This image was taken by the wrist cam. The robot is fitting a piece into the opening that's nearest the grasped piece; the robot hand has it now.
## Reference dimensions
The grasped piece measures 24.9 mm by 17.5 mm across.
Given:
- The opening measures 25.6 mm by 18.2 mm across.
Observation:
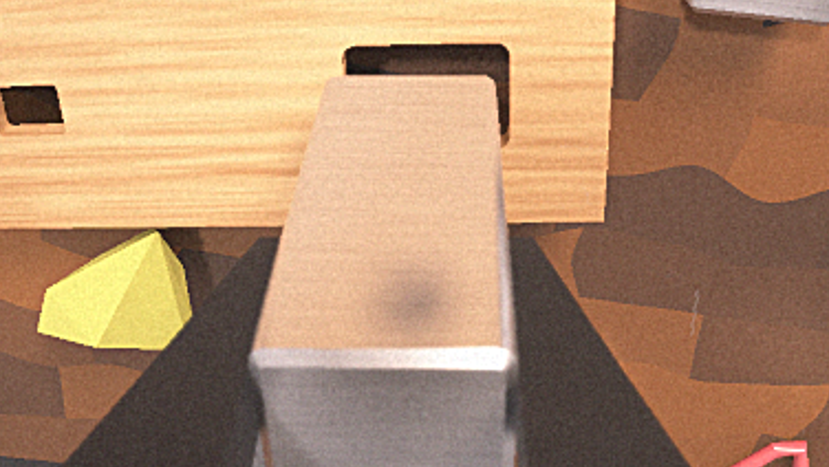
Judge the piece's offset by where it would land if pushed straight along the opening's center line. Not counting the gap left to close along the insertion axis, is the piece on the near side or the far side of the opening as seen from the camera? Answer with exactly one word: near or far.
far
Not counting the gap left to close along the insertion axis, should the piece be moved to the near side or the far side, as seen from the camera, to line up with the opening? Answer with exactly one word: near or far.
near
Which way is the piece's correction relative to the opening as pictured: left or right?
Right
